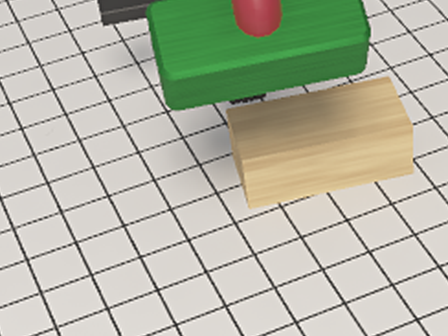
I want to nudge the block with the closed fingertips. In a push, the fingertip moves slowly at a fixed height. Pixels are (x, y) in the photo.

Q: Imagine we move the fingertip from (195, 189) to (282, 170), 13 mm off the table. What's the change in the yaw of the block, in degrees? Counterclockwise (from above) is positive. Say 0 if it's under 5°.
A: 13
